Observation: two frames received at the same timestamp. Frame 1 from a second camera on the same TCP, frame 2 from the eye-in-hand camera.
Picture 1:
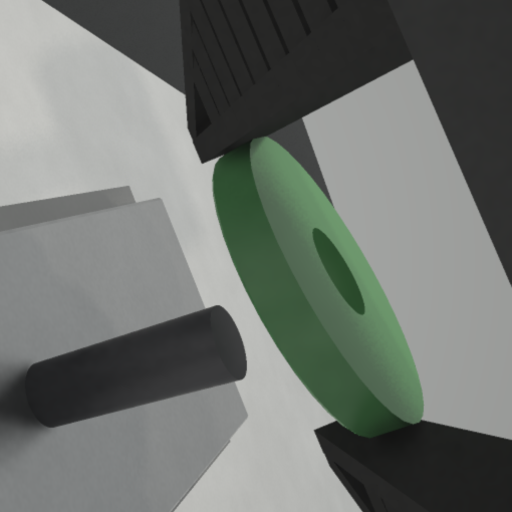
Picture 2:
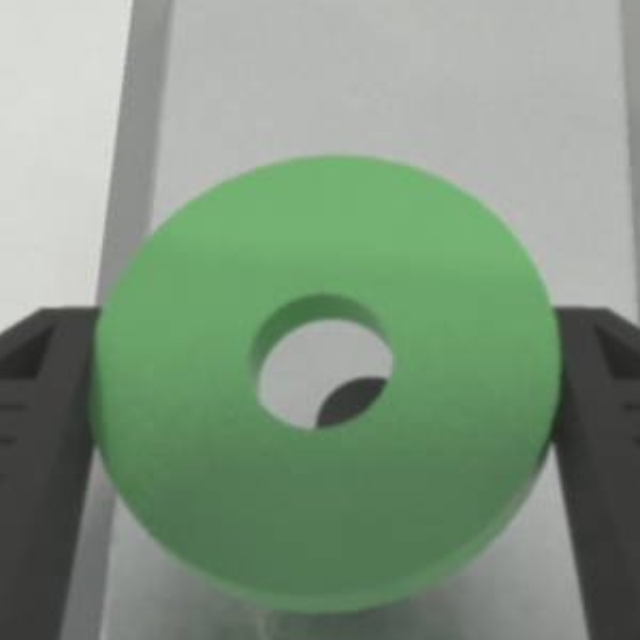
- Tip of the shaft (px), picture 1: [229, 342]
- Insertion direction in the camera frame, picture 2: [0.00, 0.48, 0.88]
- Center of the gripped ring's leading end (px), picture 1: [298, 289]
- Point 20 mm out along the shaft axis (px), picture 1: [424, 286]
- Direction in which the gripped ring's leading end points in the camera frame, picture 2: [0.13, 0.48, 0.87]
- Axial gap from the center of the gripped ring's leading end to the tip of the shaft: 9.2 mm
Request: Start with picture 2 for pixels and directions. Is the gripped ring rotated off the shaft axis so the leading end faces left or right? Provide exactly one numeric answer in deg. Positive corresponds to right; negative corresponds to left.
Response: +8
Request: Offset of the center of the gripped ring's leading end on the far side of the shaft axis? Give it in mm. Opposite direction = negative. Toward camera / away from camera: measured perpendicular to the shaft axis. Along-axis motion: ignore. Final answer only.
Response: -0.2
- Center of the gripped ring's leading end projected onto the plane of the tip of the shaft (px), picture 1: [217, 314]
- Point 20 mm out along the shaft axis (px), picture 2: [380, 318]
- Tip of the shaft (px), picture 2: [372, 429]
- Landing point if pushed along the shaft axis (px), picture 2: [328, 430]
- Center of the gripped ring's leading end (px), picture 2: [328, 384]
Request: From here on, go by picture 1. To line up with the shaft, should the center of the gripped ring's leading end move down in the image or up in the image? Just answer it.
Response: Down
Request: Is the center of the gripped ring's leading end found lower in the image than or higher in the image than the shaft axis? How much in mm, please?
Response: 3.2 mm higher
